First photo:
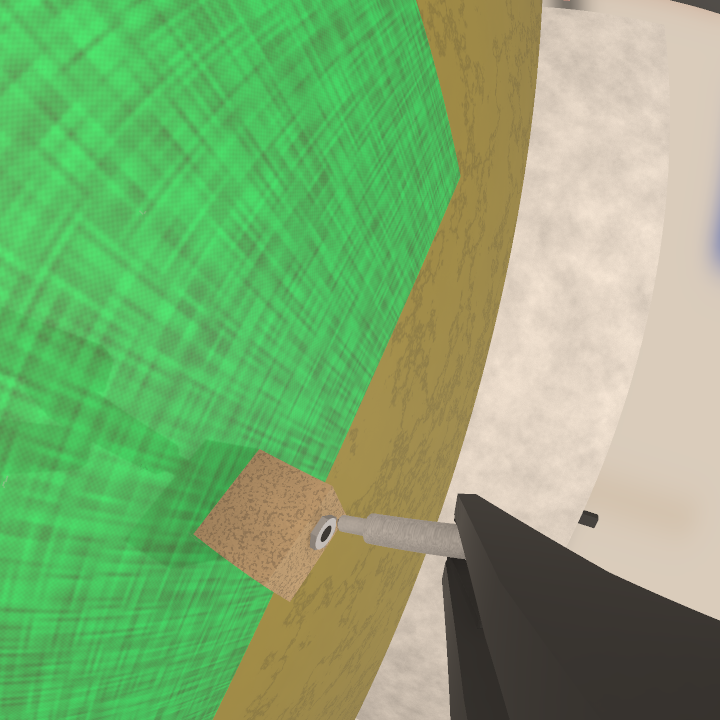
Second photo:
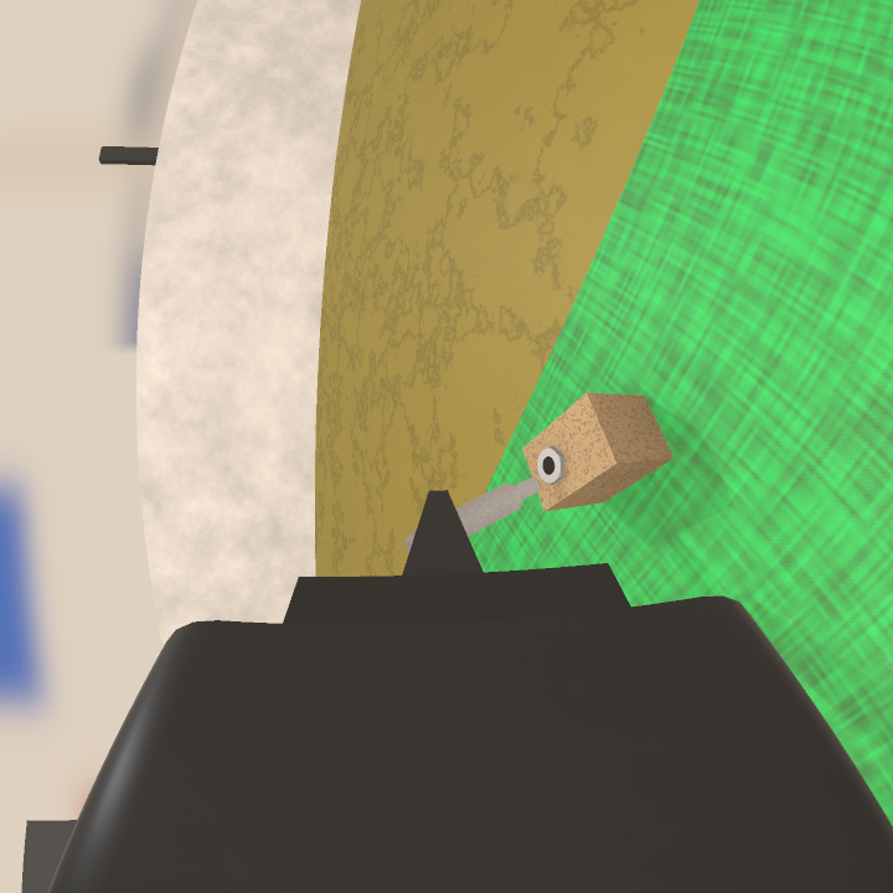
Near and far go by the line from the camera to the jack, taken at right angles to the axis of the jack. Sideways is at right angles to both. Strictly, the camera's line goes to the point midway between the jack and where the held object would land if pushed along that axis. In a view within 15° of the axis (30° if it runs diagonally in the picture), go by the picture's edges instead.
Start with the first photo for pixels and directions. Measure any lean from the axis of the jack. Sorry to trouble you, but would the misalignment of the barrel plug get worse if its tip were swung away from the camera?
Yes

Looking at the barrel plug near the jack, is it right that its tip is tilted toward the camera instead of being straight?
No

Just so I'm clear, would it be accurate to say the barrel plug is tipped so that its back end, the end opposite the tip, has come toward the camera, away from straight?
Yes

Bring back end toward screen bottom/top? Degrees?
Toward screen bottom, 13°

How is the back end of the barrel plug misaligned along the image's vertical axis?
Tilted up

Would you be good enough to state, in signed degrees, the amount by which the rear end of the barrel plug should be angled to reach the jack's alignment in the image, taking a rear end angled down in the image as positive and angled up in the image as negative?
+13°

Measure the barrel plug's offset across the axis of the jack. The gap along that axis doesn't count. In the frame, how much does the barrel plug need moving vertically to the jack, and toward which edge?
5.4 mm, toward the bottom edge

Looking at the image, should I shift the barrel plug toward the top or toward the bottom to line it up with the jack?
Shift it toward the bottom of the image.

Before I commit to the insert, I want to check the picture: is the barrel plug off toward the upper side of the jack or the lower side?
It's off toward the upper side in the picture.
